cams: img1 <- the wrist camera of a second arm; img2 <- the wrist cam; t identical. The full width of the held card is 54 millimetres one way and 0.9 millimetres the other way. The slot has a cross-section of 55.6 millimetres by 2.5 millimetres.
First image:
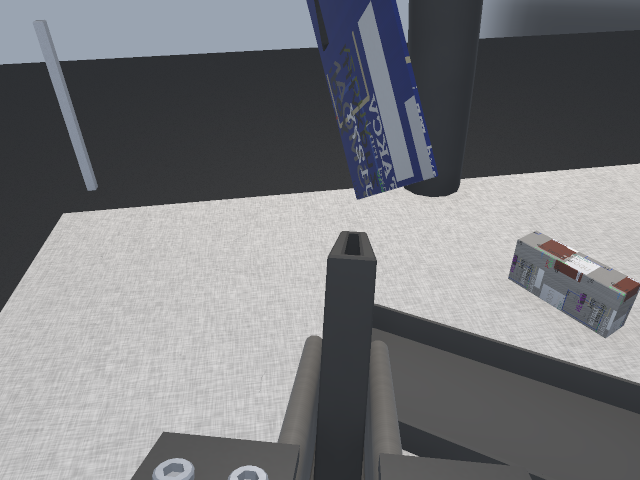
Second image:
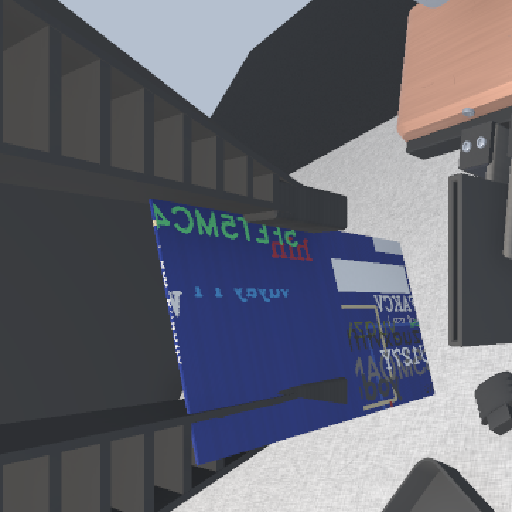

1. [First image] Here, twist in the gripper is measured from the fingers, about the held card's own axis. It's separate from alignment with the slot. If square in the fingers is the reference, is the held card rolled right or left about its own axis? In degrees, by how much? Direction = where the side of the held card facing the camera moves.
right, 15.5°

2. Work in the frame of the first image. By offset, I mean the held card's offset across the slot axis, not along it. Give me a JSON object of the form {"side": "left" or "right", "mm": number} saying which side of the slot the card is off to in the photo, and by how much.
{"side": "right", "mm": 6.8}

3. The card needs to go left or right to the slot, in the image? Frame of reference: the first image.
Left

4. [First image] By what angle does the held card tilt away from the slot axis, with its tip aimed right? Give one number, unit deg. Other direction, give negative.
+18.0

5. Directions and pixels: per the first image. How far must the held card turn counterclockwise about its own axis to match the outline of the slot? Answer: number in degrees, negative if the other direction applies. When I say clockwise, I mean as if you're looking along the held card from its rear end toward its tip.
-15.5

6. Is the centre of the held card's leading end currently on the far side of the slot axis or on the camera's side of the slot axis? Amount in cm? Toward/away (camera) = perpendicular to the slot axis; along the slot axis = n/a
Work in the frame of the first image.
far side, 1.99 cm
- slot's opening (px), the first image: (353, 240)
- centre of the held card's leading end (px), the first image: (388, 190)
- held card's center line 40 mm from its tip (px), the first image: (346, 25)
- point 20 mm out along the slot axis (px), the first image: (360, 139)
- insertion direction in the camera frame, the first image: [-0.06, 0.99, 0.08]
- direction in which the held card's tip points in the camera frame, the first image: [0.25, 0.97, 0.05]
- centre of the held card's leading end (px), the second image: (416, 317)
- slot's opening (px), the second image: (454, 260)
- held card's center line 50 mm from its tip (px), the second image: (308, 321)
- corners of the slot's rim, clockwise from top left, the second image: (452, 181), (456, 180), (456, 340), (452, 340)
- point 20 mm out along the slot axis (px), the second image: (408, 256)
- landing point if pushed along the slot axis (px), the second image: (440, 316)
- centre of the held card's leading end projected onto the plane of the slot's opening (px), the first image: (384, 235)
